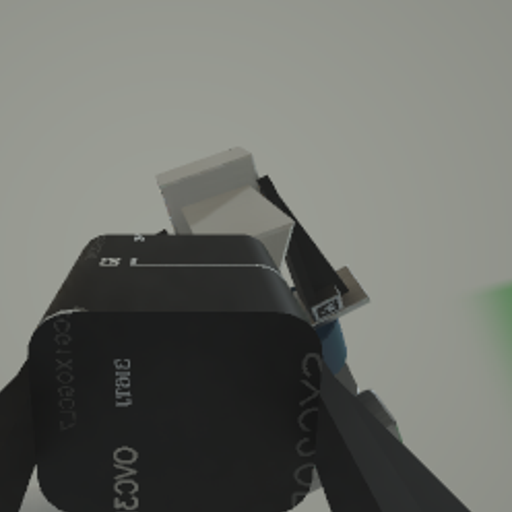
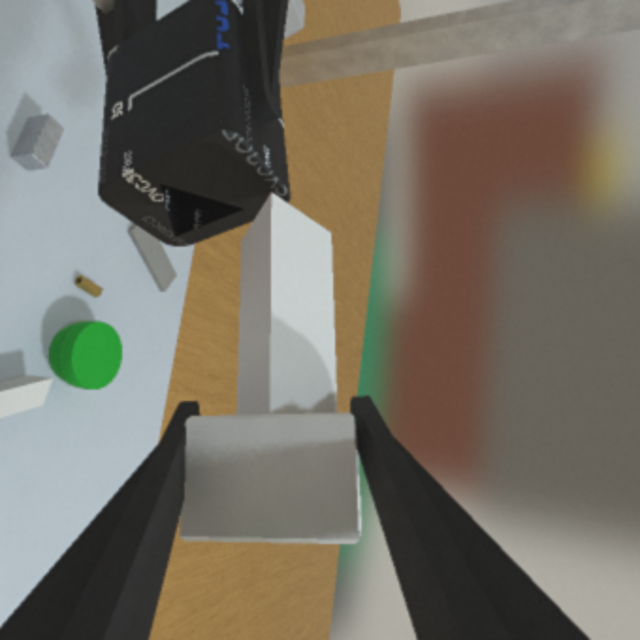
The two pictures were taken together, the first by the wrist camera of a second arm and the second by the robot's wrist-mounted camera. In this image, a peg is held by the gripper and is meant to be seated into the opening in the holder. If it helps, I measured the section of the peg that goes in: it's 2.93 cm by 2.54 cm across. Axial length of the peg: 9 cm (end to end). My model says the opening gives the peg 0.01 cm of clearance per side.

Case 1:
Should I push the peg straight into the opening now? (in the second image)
No. Swing the peg's back end 4° to the right and 5° toward the viewer, pivoting on its leading end. Roll it 18° anticlockwise, as seen from its back end. Move the peg 27.8 mm to the left and 11.6 mm away from the viewer. Then slide it straight in.
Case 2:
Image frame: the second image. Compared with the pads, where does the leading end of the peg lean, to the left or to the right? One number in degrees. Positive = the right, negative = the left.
+2
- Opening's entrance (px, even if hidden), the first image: x=158, y=291
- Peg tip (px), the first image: x=257, y=263
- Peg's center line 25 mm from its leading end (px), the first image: x=239, y=240
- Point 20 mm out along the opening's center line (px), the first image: x=160, y=270
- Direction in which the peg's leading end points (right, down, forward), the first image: [0.10, 0.31, -0.94]
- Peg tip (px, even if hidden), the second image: x=281, y=220
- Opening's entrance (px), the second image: x=193, y=211
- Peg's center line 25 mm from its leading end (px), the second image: x=281, y=295
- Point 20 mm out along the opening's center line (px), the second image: x=194, y=263
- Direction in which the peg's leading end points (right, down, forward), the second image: [0.00, -0.95, 0.31]
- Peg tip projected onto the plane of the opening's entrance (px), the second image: x=278, y=186
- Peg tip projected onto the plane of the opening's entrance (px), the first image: x=263, y=276
